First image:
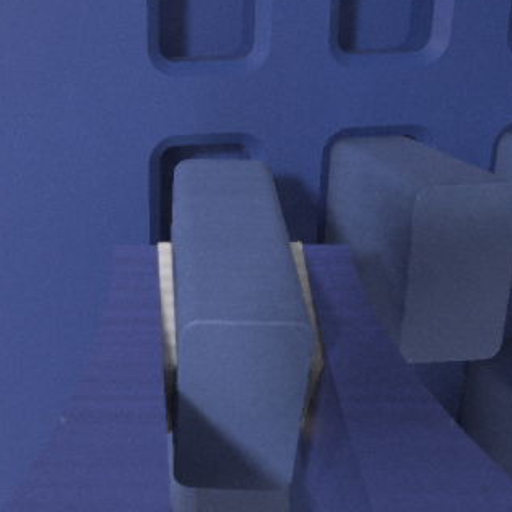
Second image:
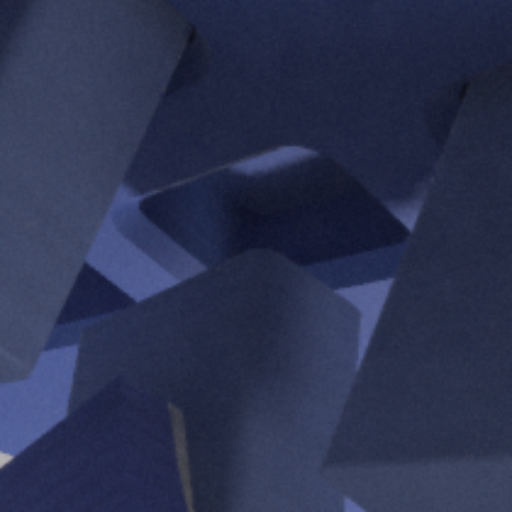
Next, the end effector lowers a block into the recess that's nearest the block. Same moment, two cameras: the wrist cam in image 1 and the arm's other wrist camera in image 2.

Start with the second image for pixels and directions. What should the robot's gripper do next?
Tilt the block's tail end 13° left and 6° farther from the camera, pivoting on its leading end. Move the block 0.6 mm right and 1.0 mm closer to the camera. Then push it straight in.
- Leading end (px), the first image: [217, 233]
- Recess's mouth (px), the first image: [206, 223]
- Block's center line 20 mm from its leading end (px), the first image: [227, 309]
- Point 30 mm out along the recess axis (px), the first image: [250, 289]
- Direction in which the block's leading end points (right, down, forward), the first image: [0.07, -0.54, 0.84]
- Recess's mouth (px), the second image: [258, 237]
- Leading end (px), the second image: [214, 323]
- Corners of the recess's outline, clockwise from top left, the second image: [120, 219], [306, 156], [415, 257], [220, 301]
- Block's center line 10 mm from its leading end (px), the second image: [200, 420]
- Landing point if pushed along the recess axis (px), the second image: [250, 240]
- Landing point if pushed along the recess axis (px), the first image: [206, 216]
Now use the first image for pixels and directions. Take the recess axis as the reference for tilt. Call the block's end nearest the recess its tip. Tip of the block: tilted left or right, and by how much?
Right by 7°
